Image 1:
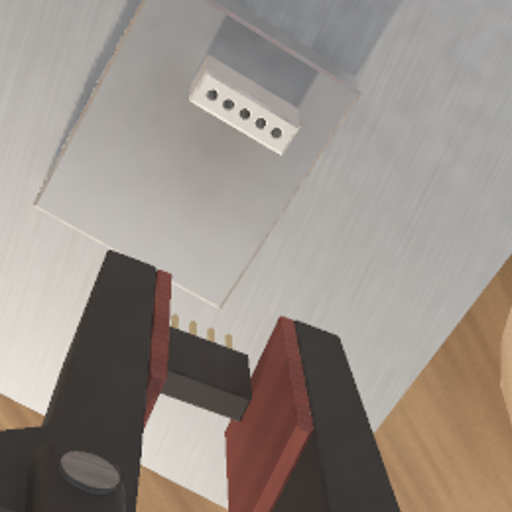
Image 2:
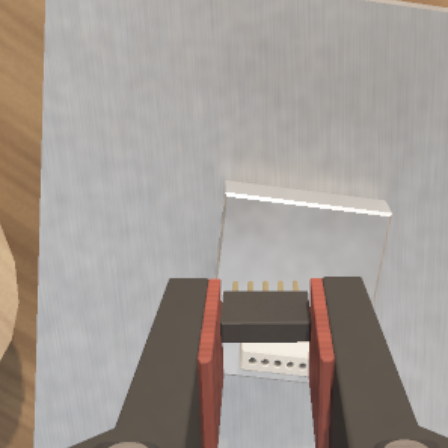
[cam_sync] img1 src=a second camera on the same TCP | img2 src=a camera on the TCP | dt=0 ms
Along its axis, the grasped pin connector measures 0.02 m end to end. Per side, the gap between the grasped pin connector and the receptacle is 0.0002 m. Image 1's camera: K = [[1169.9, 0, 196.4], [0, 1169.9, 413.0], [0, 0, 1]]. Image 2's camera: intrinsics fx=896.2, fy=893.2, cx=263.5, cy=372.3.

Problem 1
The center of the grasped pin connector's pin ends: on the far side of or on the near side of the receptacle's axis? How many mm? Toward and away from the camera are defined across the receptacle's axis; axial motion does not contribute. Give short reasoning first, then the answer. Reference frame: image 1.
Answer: Image 1: tip at (193, 324), receptacle at (244, 114)
Image 2: tip at (265, 283), receptacle at (277, 364)
Let g be the gap along the axis, d the offset away from image 1's camera, and s the offset to the right in image 1
s ≈ -5.5 mm
In image 1 it looks 26.8 mm out along the axis: 0.25 g + 0.97 d + 0.07 s = 26.8
In image 2 it looks -13.9 mm out along the axis: 0.44 g - 0.87 d + 0.23 s = -13.9
Solving: g = 17.7 mm, d = 23.5 mm
Answer: 23.5 mm to the far side
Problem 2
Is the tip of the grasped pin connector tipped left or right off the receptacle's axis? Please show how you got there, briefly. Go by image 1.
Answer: Tip at (193, 324)
10 mm back along its center line: (192, 356)
If it were straight, that would be at (190, 357)
The difference has a component of 2.7 px right
At about 8.02 px/mm, that's 2.7 / 8.02 = 0.3 mm
Its rear end leans asin(0.3 / 10) = 2° that way, so its tip points left
Answer: left
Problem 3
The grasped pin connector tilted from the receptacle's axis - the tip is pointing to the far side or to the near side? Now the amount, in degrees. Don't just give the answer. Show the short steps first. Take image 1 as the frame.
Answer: Tip at (193, 324)
10 mm back along its center line: (192, 356)
If it were straight, that would be at (190, 357)
The difference has a component of 1.2 px to the near side
At about 7.22 px/mm, that's 1.2 / 7.22 = 0.2 mm
Its rear end leans asin(0.2 / 10) = 1° that way, so its tip points to the far side
Answer: 1° to the far side
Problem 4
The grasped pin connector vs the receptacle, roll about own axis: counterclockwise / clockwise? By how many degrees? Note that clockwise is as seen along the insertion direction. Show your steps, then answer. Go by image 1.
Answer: Across its tip, its midline runs from (153, 309) to (231, 338)
Matched to the receptacle, that would run from (156, 304) to (229, 343)
So it's rolled about 8° counterclockwise
Answer: 8° counterclockwise
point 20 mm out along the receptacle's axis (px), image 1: (245, 156)
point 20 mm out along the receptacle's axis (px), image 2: (282, 412)
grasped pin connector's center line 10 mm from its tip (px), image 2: (265, 306)
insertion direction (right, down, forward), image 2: [-0.03, -0.44, 0.90]
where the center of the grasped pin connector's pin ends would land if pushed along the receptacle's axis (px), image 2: (262, 250)
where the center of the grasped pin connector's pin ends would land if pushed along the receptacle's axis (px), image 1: (197, 273)
